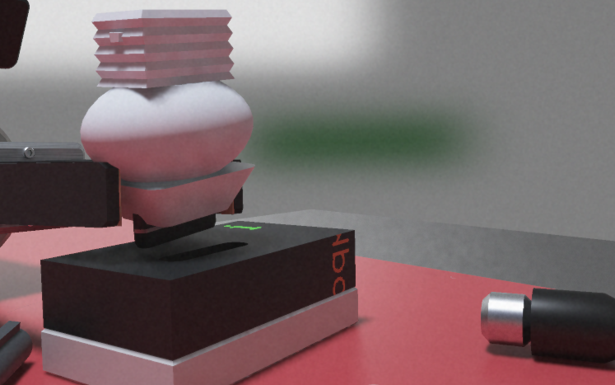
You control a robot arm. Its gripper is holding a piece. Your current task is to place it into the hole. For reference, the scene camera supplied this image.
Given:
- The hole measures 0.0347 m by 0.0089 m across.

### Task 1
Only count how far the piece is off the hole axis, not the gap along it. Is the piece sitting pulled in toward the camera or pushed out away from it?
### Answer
Pushed out away from the camera, 8.9 mm.
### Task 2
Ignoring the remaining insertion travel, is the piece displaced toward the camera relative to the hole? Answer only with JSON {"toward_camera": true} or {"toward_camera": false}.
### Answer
{"toward_camera": false}
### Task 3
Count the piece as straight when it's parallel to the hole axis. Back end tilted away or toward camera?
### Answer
toward
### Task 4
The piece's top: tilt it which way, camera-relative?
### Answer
Away from the camera.
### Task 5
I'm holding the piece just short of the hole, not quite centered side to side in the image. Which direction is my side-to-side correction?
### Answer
Rightward.
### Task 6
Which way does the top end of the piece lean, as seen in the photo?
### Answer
Left
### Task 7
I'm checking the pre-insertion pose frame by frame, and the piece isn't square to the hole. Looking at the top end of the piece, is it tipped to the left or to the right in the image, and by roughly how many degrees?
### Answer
To the left, about 2°
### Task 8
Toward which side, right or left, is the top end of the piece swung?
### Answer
left
